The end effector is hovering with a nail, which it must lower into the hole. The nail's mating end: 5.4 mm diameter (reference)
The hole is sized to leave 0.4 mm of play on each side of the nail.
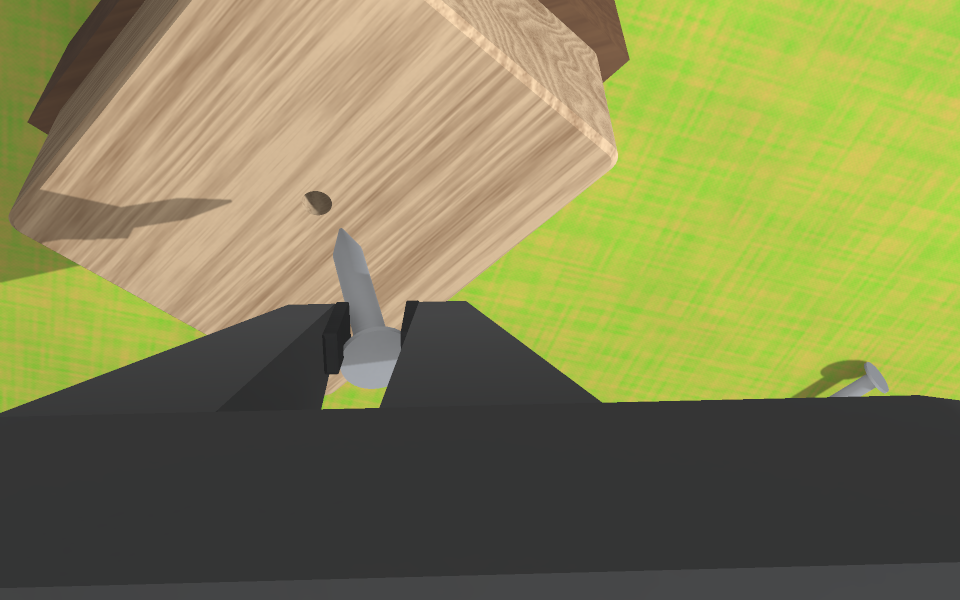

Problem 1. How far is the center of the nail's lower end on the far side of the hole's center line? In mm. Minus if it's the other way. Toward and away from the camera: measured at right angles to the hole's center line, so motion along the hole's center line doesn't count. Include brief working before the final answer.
Tip at x=341, y=229, hole at x=316, y=203
Gap along the axis ≈ 15.8 mm
Pushed straight in, it lands at x=346, y=178
Its miss has a component of 28.7 px closer to the camera
Scale that way ≈ 4.02 px/mm
Offset = 28.7 / 4.02 = 7.1 mm
Answer: -7.1

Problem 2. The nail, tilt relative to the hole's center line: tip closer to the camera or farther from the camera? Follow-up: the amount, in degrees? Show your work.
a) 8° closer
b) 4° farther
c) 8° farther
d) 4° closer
Tip at x=341, y=229
30 mm back along its center line: x=369, y=329
If it were straight, that would be at x=327, y=346
The difference has a component of 17.7 px closer to the camera
At about 4.3 px/mm, that's 17.7 / 4.3 = 4.1 mm
Its rear end leans asin(4.1 / 30) = 8° that way, so its tip points farther from the camera
Answer: c

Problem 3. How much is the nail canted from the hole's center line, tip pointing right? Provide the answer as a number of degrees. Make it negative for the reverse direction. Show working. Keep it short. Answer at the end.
Tip at x=341, y=229
30 mm back along its center line: x=369, y=329
If it were straight, that would be at x=327, y=346
The difference has a component of 38.1 px right
At about 6.17 px/mm, that's 38.1 / 6.17 = 6.2 mm
Its rear end leans asin(6.2 / 30) = 12° that way, so its tip points left
Answer: -12
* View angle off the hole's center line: 38°
